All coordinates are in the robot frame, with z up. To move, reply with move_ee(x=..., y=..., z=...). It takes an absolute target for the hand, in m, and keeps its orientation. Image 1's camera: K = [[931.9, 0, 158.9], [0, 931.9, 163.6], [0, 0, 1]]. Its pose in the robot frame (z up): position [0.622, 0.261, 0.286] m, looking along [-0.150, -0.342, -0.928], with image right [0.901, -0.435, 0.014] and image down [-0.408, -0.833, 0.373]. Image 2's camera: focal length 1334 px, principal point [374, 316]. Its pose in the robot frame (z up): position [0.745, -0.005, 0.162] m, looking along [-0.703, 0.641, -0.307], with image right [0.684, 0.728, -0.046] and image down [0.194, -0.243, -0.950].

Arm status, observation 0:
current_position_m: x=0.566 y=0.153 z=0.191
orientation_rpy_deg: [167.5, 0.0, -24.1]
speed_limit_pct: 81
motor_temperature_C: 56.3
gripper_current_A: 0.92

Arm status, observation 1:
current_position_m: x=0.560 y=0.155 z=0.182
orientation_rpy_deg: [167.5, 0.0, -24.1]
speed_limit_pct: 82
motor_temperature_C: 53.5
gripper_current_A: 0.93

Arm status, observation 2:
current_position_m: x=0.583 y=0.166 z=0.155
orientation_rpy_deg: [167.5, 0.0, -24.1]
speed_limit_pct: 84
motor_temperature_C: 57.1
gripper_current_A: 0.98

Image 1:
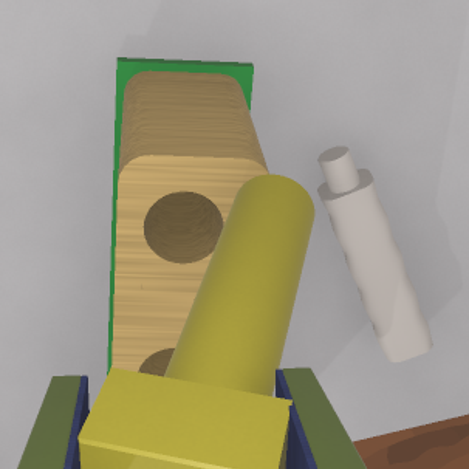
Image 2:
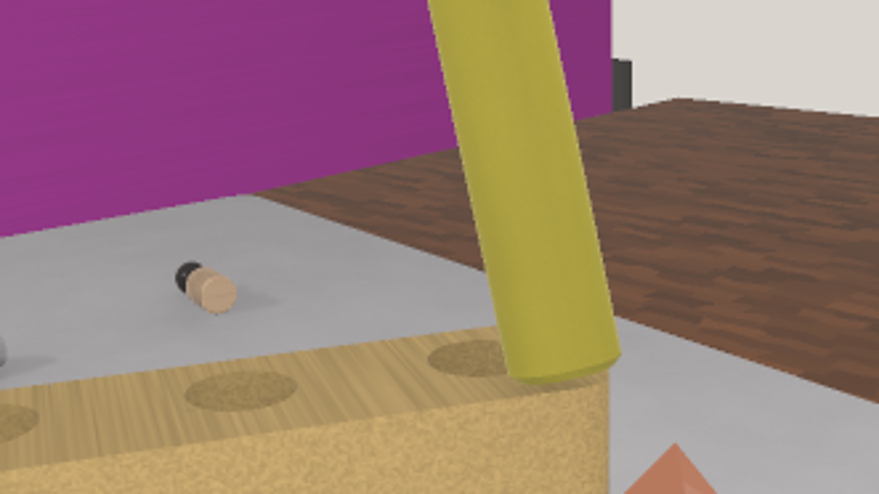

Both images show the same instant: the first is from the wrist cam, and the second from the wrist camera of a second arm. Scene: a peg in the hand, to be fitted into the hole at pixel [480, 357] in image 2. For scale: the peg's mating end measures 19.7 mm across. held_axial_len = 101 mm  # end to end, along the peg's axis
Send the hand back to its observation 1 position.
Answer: move_ee(x=0.560, y=0.155, z=0.182)

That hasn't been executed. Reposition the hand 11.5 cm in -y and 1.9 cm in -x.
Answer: move_ee(x=0.564, y=0.051, z=0.155)
